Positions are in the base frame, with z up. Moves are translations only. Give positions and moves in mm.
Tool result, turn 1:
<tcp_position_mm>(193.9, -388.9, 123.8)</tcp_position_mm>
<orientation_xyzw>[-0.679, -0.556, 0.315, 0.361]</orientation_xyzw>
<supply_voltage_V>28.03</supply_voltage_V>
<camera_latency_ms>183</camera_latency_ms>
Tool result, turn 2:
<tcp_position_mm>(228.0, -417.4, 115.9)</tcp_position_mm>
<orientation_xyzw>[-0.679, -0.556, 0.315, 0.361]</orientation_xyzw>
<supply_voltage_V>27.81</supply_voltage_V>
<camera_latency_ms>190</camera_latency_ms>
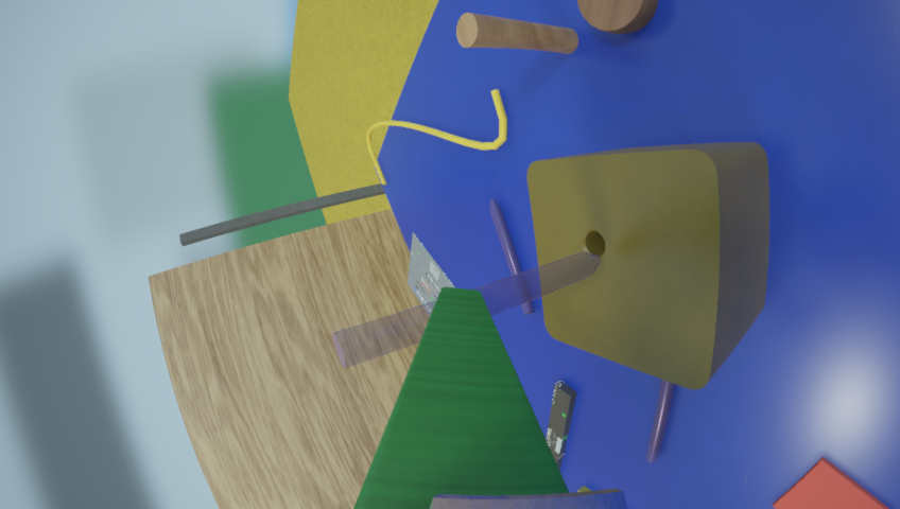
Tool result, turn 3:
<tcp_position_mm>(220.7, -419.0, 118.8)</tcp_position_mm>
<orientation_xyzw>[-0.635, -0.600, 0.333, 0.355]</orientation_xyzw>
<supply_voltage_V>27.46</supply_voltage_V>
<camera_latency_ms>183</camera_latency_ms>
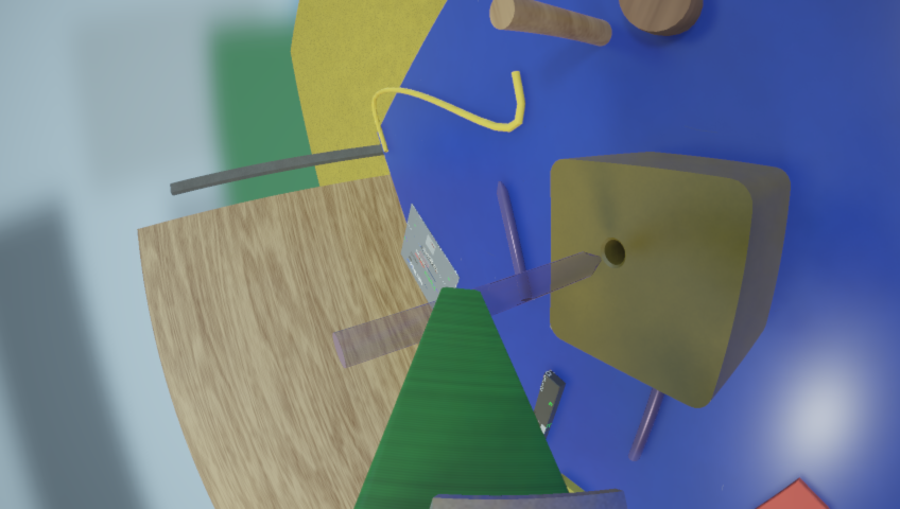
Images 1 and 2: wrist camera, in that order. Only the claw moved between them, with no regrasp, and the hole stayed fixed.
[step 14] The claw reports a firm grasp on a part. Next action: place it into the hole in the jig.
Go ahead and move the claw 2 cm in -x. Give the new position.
(200.7, -419.0, 118.8)
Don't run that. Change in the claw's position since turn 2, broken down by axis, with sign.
(-7.3, -1.6, 2.9)
